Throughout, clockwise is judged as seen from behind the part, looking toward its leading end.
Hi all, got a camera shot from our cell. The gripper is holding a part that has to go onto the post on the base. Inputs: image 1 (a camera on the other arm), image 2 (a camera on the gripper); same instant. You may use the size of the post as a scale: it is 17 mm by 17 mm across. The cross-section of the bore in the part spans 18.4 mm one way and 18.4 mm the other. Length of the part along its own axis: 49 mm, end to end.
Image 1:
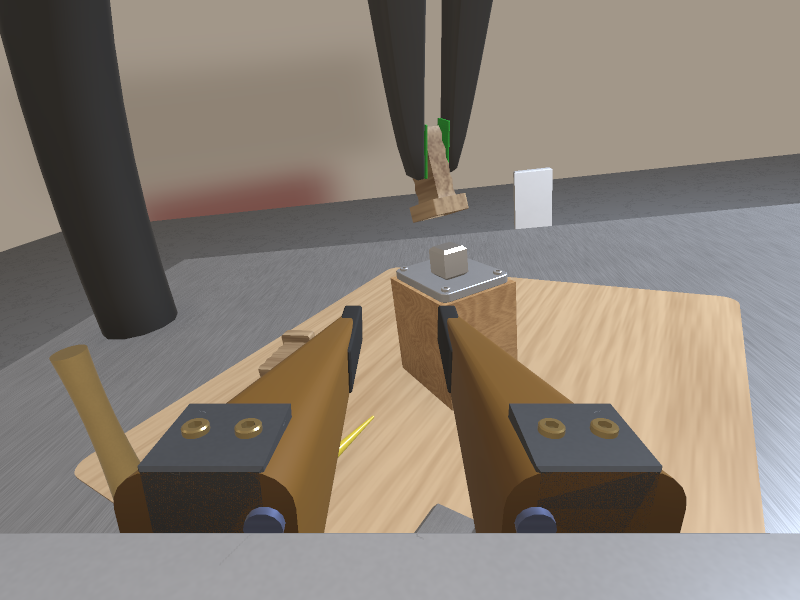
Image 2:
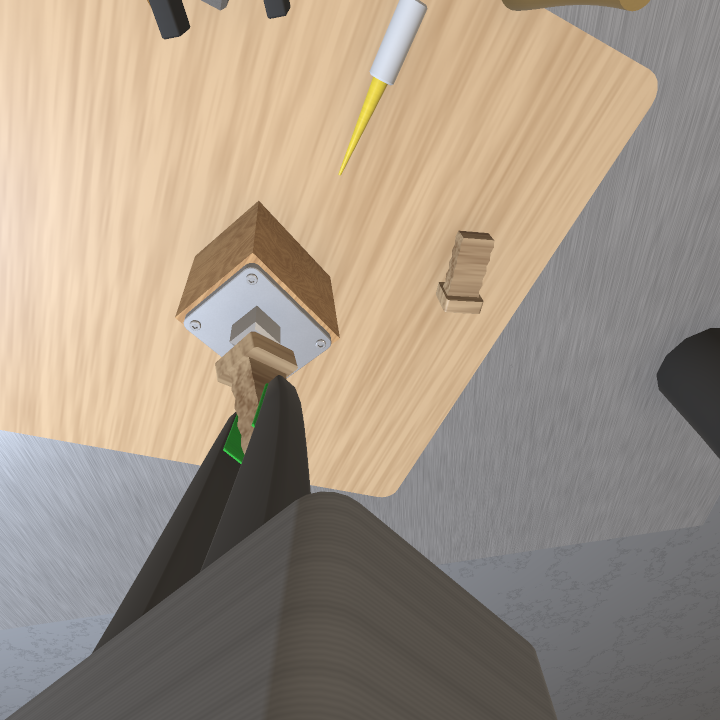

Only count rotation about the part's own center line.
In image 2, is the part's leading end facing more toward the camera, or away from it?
Away
